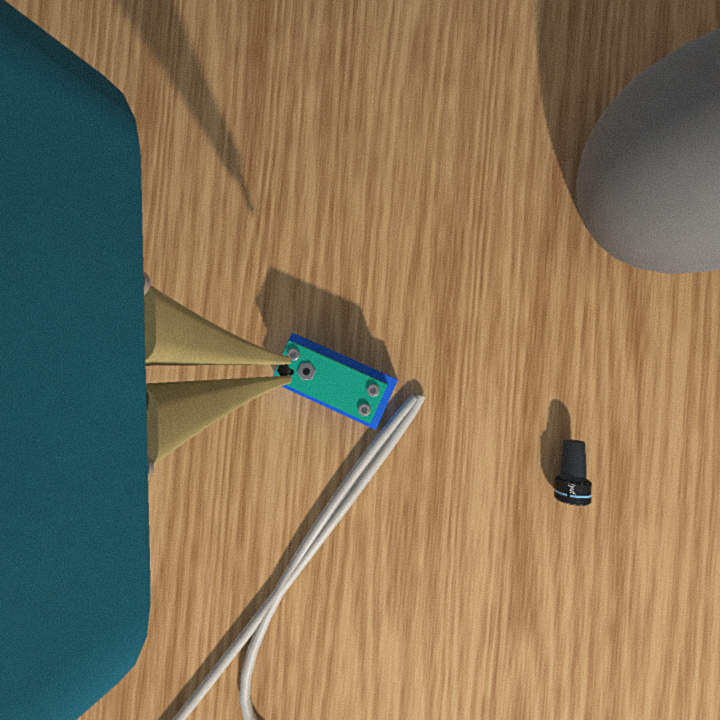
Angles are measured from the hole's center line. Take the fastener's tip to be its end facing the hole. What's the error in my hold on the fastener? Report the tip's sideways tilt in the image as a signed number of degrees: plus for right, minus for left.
-3.2°
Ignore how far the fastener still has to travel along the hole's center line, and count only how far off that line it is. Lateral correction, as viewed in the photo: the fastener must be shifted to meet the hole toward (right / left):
Right
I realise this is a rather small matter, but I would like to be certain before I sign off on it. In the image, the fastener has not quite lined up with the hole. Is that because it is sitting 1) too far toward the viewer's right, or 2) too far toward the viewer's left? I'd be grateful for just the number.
2
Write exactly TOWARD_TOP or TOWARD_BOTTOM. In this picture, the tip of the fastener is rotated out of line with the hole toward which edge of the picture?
TOWARD_BOTTOM
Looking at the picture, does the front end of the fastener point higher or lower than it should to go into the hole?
lower
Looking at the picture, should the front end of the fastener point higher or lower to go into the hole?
higher
